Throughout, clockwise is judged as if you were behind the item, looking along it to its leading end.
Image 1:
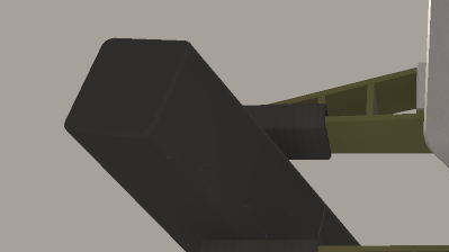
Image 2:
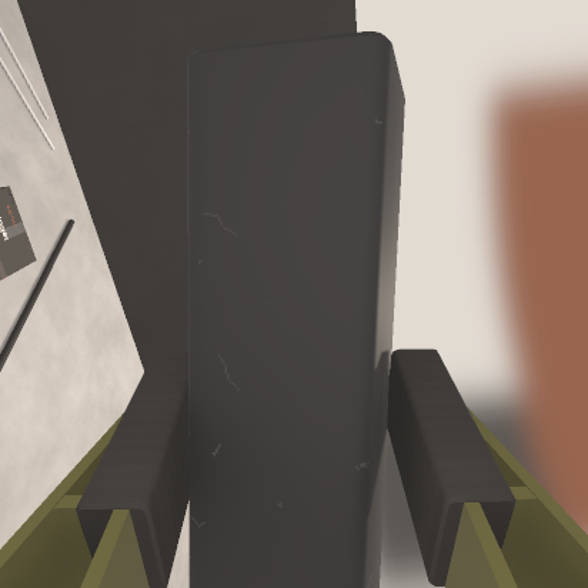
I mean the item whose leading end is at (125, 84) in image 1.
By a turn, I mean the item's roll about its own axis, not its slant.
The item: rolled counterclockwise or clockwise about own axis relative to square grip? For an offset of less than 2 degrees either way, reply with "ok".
Counterclockwise
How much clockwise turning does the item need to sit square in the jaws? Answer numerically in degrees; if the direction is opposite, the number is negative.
+18
